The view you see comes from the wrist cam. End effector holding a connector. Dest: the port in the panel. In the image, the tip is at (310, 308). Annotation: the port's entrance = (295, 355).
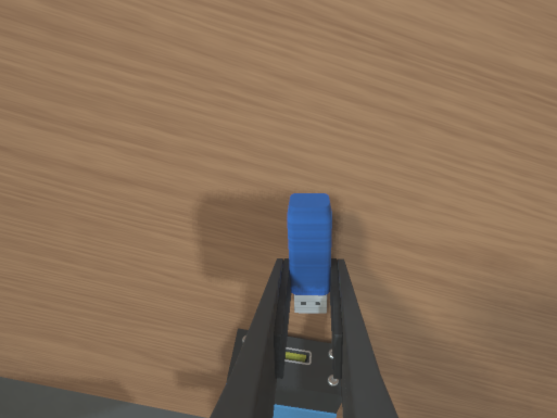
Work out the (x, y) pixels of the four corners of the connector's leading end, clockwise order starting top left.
(295, 303), (326, 303), (326, 313), (294, 313)
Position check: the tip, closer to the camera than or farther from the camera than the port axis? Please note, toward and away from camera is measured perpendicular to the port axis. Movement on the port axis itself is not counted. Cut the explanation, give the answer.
Closer
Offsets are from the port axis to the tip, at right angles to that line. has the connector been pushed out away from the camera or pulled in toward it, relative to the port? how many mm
pulled in toward the camera, 5.2 mm
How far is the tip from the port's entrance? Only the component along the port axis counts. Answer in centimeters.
4.28 cm
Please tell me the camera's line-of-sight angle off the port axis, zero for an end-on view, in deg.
30.9°
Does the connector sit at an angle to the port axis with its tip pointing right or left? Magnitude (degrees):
Right, 11.6°
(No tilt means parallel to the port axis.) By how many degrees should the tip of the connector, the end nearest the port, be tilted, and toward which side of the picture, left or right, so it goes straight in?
11.6° to the left
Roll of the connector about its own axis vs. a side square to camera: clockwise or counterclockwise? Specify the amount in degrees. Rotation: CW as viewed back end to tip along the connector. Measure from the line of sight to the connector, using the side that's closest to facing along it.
Clockwise, 1.3°
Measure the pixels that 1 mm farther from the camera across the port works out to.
2.1
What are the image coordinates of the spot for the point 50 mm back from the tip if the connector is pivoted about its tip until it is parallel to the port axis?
(341, 212)
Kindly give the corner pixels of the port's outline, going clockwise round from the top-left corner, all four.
(282, 348), (309, 352), (309, 363), (281, 358)
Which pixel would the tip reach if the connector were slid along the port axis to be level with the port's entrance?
(292, 366)
